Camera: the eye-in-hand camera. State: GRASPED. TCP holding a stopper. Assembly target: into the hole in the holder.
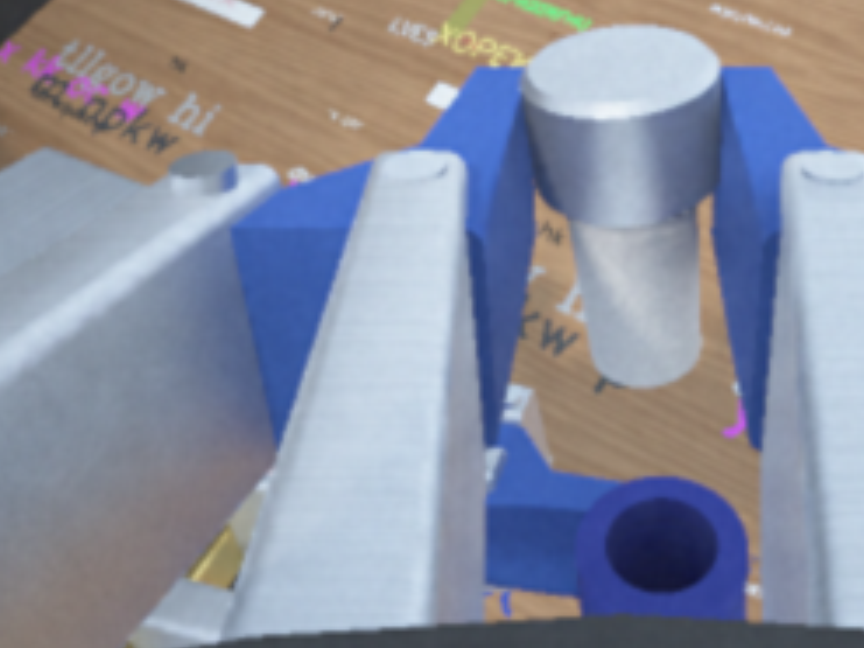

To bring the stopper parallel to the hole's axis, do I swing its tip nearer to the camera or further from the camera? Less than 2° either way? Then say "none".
nearer
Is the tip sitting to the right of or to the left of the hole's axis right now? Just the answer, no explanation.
left
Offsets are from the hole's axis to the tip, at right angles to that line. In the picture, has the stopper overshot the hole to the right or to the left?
It has overshot to the left.
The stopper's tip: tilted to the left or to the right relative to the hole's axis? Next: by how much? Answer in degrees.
right, 3°
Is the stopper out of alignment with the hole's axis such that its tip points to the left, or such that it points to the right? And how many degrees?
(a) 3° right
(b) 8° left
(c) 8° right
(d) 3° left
a
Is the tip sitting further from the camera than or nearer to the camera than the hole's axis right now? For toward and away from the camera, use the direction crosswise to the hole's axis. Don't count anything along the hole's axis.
further
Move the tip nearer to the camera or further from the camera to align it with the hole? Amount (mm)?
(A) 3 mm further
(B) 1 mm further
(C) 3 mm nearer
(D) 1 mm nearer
C
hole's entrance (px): (661, 543)
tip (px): (645, 347)
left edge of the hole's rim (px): (605, 544)
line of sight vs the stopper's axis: 48°
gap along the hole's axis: 29 mm
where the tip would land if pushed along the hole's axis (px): (650, 521)
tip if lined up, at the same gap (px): (658, 366)
